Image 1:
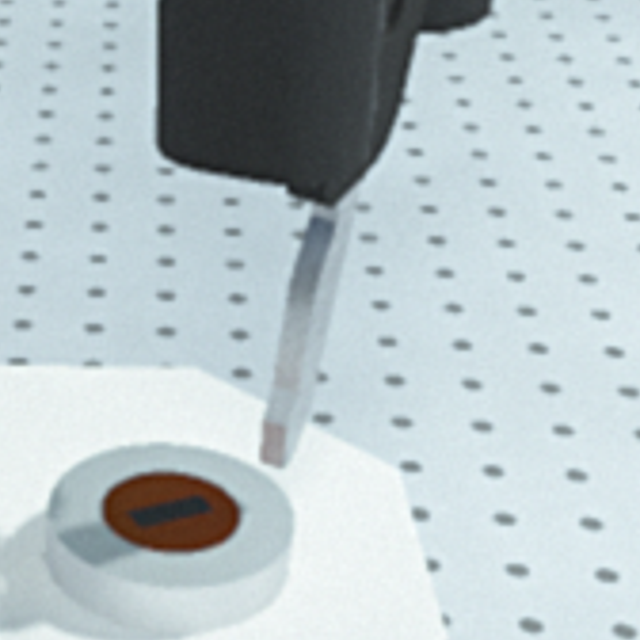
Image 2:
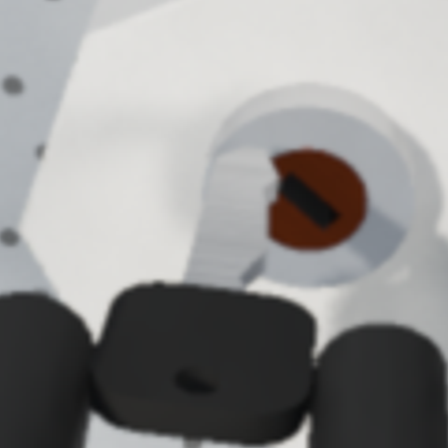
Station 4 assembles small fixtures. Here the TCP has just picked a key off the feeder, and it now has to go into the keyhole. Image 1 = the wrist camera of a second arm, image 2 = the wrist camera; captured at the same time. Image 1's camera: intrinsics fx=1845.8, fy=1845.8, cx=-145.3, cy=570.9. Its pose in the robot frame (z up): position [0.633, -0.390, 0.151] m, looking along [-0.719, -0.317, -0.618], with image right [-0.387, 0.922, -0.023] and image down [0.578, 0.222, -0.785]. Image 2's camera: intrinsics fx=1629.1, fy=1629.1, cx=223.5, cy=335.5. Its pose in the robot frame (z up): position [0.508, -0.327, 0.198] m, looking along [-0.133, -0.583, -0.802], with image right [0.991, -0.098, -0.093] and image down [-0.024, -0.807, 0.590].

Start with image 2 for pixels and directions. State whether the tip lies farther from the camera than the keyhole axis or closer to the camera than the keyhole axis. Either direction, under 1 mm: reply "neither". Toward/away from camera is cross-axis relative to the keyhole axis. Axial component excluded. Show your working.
Image 2: tip at (253, 158), keyhole at (307, 201)
Image 1: tip at (275, 460), keyhole at (170, 511)
Let g be the gap along the axis, d the offset away from image 2's camera, and s the offset to the right in image 2
s ≈ -6.3 mm
In image 2 it looks -3.8 mm out along the axis: 0.52 g + 0.85 d + 0.03 s = -3.8
In image 1 it looks 5.6 mm out along the axis: 0.81 g + 0.22 d - 0.54 s = 5.6
Solving: g = 4.6 mm, d = -7.1 mm
=> Closer
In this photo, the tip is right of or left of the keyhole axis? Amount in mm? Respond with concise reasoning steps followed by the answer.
Tip at (253, 158), keyhole at (307, 201)
Gap along the axis ≈ 4.7 mm
Pushed straight in, it lands at (257, 136)
Its miss has a component of 58.3 px left
Scale that way ≈ 9.32 px/mm
Offset = 58.3 / 9.32 = 6.3 mm
=> Left, 6.3 mm
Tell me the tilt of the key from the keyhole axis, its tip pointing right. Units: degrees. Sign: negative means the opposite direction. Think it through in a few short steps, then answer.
Tip at (253, 158)
30 mm back along its center line: (217, 312)
If it were straight, that would be at (227, 328)
The difference has a component of 11.7 px left
At about 11.27 px/mm, that's 11.7 / 11.27 = 1.0 mm
Its back end leans asin(1.0 / 30) = 2° that way, so its tip points right
=> 2
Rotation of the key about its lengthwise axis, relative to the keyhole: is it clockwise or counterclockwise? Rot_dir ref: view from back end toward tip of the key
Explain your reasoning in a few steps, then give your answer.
Across its tip, its midline runs from (243, 157) to (264, 159)
Matched to the keyhole, that would run from (246, 151) to (261, 165)
So it's rolled about 39° counterclockwise
=> Counterclockwise
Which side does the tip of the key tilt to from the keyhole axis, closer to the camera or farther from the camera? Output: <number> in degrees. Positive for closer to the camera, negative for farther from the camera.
-3
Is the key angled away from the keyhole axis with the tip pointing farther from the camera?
Yes
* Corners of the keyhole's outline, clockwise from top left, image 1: (126, 511), (200, 494), (215, 511), (140, 529)
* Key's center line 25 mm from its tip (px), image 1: (328, 217)
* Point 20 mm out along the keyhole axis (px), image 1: (189, 327)
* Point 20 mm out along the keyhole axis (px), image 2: (297, 307)
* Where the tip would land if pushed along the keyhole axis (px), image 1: (269, 501)
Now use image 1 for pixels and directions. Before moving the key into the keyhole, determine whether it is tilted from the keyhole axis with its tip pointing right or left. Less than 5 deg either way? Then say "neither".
neither
